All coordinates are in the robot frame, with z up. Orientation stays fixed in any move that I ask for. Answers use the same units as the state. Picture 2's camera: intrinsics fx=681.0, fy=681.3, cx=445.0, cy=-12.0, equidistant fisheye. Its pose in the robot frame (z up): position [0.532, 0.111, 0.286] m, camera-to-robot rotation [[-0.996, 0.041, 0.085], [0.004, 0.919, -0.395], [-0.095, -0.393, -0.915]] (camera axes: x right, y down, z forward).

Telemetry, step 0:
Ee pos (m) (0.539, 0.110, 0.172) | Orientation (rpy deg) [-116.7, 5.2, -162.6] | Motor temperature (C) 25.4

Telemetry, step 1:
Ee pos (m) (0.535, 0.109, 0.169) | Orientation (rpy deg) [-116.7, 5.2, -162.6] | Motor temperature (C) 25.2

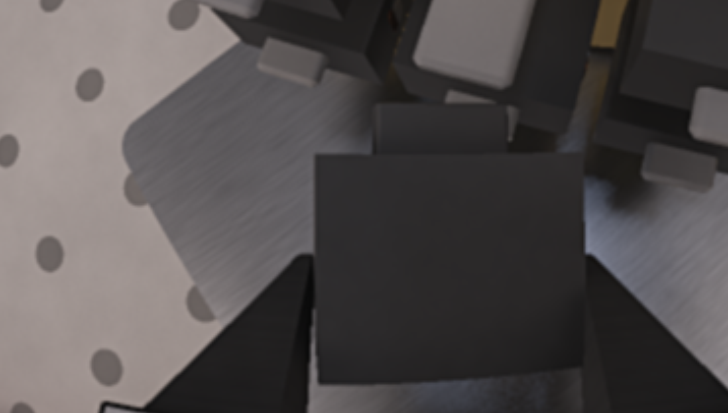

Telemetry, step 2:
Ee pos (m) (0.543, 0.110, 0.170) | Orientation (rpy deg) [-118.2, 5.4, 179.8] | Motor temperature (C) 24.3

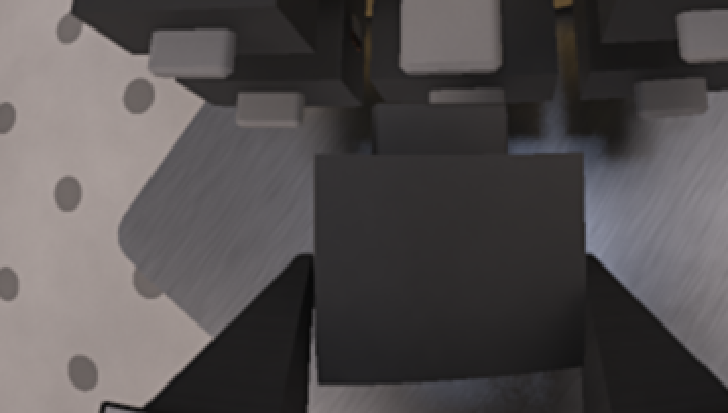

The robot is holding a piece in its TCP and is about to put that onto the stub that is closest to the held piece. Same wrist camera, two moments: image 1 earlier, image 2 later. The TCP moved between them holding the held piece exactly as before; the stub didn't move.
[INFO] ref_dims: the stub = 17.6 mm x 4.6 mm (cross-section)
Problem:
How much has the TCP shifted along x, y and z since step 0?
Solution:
(0.004, 0.000, -0.002)
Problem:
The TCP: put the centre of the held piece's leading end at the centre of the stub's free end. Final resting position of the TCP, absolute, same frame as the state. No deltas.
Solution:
(0.541, 0.105, 0.171)
